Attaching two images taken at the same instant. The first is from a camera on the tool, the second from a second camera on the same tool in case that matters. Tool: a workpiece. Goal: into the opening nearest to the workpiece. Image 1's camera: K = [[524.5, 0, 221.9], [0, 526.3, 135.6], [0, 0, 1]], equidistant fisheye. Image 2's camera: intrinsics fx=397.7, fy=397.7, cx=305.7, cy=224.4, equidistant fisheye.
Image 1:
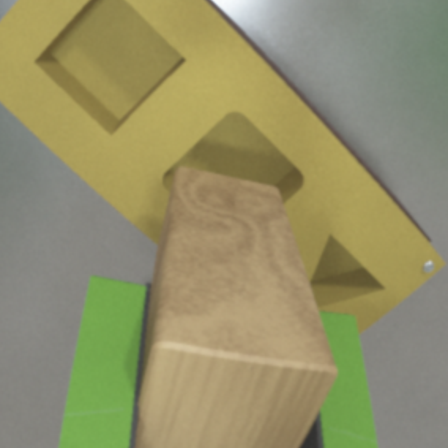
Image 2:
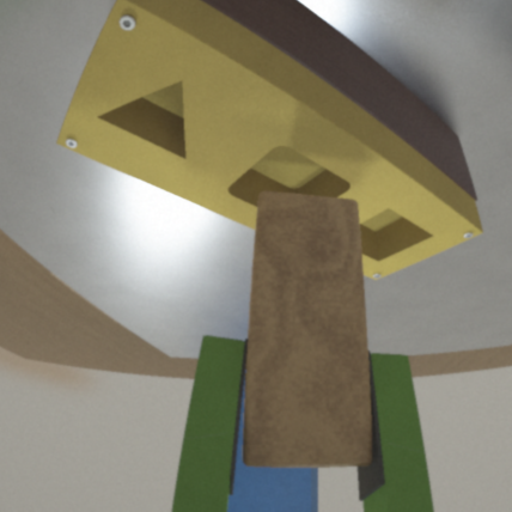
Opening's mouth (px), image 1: (233, 181)
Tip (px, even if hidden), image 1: (216, 222)
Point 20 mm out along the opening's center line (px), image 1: (237, 208)
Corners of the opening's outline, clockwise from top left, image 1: (156, 180), (235, 105), (309, 180), (231, 248)
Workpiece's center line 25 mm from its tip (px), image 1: (218, 269)
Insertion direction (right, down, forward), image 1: [-0.03, -0.30, 0.95]
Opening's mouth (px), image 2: (288, 188)
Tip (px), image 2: (302, 220)
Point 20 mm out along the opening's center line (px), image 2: (286, 236)
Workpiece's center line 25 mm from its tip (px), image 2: (301, 293)
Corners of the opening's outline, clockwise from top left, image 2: (223, 191), (280, 142), (355, 186), (294, 224)
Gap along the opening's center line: 17.5 mm
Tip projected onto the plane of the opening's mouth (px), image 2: (302, 178)
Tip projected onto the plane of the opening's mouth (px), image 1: (215, 197)
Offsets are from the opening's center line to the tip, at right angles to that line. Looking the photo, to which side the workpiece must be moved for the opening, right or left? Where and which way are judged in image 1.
Right
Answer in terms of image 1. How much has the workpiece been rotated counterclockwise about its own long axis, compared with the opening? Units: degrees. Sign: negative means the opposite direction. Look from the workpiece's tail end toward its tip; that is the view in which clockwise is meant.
31.9
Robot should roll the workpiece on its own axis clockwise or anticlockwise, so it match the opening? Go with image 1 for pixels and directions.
clockwise
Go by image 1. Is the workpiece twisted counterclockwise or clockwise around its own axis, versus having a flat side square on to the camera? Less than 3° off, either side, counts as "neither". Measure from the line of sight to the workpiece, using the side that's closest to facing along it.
Clockwise
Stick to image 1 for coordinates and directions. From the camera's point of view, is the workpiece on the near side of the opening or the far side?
The far side.
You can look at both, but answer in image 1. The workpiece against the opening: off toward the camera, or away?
away
